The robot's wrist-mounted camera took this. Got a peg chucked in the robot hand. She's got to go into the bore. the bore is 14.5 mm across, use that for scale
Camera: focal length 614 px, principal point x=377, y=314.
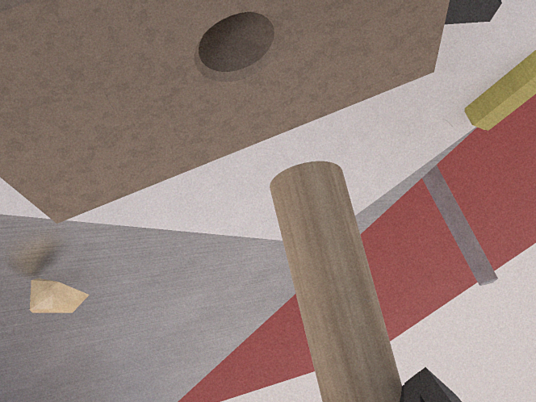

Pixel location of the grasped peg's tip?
x=306, y=180
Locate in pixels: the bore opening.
x=239, y=48
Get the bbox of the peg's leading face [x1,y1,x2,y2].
[269, 161, 342, 198]
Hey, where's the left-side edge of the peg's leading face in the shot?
x=270, y=190
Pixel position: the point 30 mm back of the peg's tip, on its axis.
x=349, y=345
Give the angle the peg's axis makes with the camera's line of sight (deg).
64.1 degrees
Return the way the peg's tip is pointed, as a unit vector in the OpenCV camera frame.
[-0.26, -0.94, 0.21]
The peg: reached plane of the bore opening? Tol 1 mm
No
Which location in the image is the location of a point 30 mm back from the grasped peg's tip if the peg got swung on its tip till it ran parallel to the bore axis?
x=381, y=333
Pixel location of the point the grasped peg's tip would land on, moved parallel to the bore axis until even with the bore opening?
x=242, y=50
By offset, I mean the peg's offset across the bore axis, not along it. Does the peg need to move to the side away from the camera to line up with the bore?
No
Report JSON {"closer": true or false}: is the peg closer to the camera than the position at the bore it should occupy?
{"closer": false}
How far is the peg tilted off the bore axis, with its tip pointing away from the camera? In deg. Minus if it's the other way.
1.3
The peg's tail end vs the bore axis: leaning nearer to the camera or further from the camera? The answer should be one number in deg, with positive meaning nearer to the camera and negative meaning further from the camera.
1.3
